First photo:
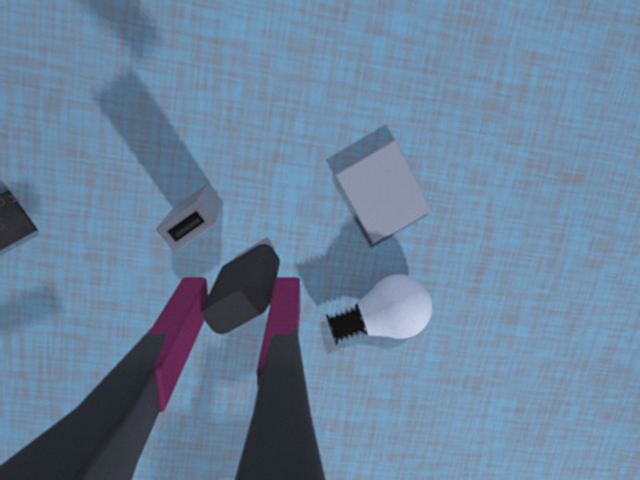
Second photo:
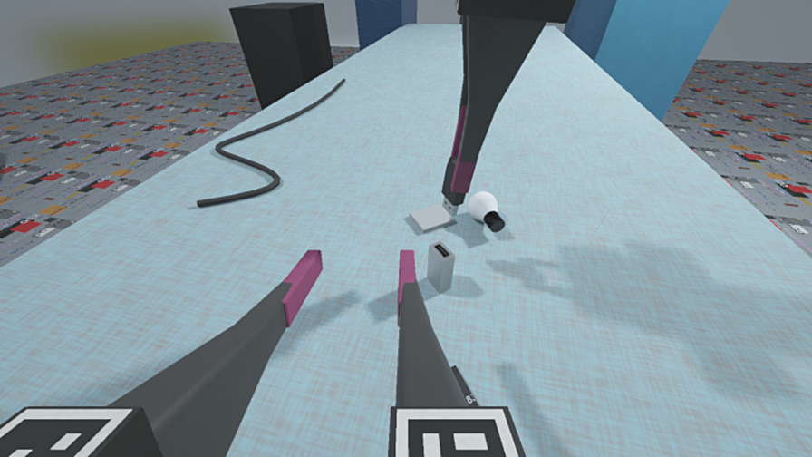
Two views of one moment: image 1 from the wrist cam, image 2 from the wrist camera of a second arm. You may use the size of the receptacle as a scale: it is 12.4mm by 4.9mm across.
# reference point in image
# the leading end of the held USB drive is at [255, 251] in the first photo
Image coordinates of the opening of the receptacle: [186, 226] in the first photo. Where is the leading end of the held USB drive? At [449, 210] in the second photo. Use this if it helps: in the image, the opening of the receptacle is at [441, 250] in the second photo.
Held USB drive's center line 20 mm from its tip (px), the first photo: [246, 277]
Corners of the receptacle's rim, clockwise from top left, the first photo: [166, 231], [196, 210], [205, 221], [175, 242]
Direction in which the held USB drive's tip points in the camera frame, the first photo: [0.00, -0.33, 0.94]
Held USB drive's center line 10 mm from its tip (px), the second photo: [451, 199]
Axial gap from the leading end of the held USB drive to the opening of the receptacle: 16.5 mm
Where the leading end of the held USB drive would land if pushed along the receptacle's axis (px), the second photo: [447, 228]
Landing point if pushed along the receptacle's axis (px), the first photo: [255, 237]
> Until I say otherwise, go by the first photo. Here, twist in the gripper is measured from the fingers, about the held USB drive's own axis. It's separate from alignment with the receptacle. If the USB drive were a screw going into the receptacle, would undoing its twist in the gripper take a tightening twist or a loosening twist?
It would take a tightening twist of 31 degrees.
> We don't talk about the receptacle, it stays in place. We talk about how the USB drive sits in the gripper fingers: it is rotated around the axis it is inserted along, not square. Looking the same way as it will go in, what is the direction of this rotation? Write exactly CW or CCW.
CCW
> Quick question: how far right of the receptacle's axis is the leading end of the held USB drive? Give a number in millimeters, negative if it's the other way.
23.4
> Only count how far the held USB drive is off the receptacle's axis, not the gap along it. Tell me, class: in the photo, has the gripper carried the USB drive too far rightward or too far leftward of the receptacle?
It has carried it too far rightward.
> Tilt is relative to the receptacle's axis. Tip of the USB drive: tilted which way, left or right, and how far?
5° to the right
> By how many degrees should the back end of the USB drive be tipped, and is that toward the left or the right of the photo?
5°, toward the right.
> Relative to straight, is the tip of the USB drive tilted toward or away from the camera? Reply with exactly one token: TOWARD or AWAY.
TOWARD
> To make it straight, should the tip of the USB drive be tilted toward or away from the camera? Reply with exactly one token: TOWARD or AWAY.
AWAY
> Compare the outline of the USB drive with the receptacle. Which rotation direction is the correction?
Counterclockwise
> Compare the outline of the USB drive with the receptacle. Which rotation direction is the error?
Clockwise
